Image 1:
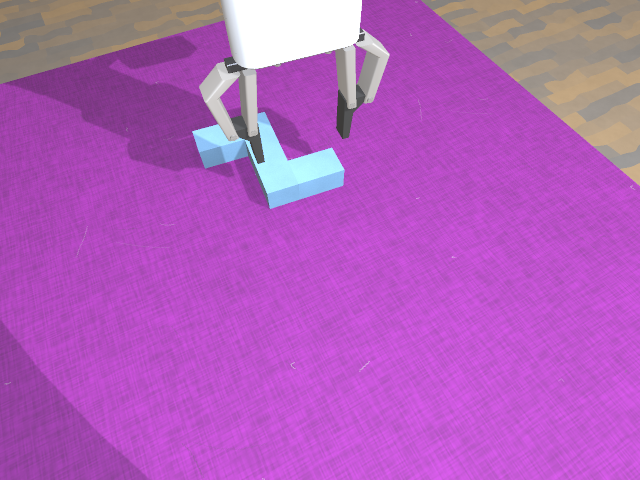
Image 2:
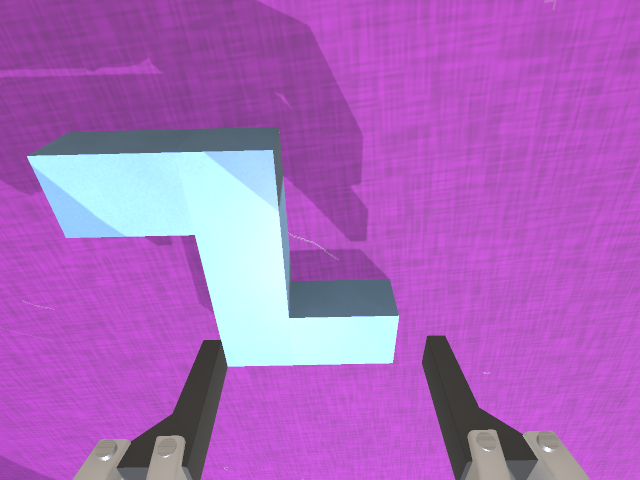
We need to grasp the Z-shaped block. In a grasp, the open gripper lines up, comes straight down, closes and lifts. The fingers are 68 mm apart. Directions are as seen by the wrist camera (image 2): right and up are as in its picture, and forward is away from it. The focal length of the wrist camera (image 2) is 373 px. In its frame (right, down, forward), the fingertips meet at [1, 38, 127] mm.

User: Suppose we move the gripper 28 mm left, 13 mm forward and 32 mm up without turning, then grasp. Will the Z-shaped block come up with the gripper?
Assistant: Yes

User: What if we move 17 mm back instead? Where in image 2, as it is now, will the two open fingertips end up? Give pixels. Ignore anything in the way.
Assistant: [210, 371] and [440, 366]

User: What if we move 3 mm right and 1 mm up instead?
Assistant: [234, 350] and [433, 346]
